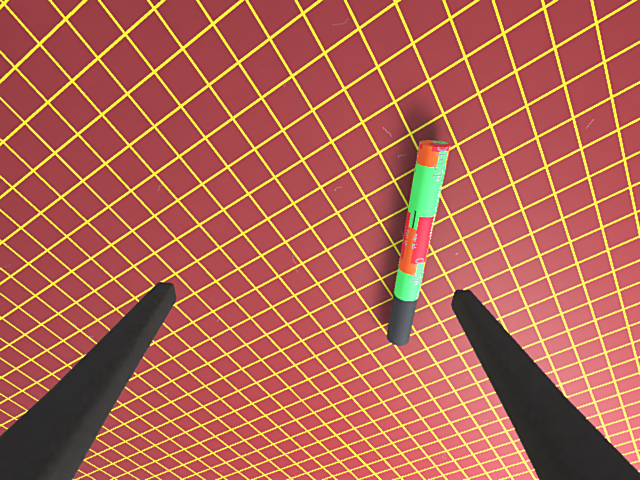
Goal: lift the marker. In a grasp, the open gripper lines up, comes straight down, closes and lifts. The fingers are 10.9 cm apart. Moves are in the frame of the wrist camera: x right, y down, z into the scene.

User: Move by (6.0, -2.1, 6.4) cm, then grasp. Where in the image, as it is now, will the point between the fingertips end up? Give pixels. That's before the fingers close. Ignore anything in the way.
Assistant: (420, 241)

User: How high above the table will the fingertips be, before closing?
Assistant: 1.9 cm

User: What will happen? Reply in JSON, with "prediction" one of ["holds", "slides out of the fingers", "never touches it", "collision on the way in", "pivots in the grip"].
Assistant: {"prediction": "never touches it"}

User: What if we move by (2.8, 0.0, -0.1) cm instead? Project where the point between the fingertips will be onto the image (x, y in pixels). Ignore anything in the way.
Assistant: (385, 295)

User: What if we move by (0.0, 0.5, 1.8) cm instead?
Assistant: (315, 299)
